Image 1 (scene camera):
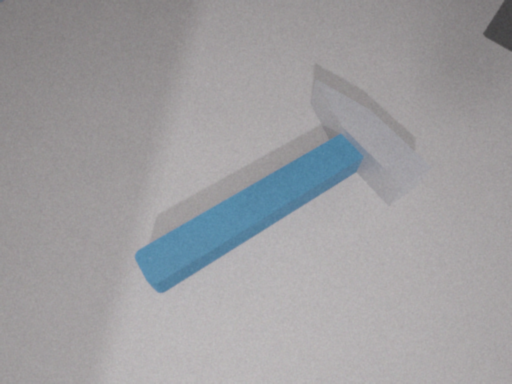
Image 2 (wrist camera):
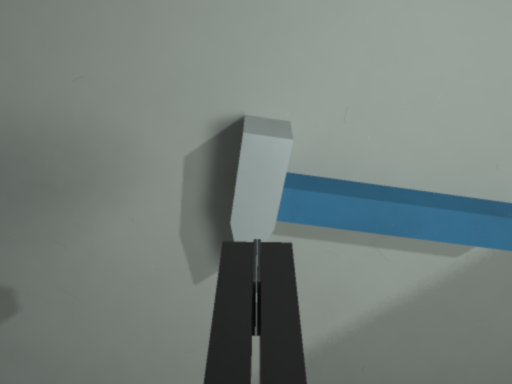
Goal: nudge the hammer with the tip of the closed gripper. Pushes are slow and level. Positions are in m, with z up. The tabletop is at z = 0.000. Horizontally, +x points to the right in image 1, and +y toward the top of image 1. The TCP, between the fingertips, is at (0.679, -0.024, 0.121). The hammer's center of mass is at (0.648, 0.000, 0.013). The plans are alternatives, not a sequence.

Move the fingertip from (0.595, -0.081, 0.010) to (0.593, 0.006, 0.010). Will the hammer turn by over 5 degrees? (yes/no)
yes

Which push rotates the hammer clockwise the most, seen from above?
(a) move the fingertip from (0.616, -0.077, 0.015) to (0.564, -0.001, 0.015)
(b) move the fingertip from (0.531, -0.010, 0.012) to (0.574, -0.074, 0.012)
(a)

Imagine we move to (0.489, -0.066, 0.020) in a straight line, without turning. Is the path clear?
Yes.

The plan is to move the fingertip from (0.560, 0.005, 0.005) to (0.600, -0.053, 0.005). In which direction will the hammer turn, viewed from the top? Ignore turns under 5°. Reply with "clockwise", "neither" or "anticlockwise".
anticlockwise

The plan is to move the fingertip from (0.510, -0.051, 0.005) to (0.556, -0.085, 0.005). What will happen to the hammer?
It slides, and turns counterclockwise by about 20° (seen from above).
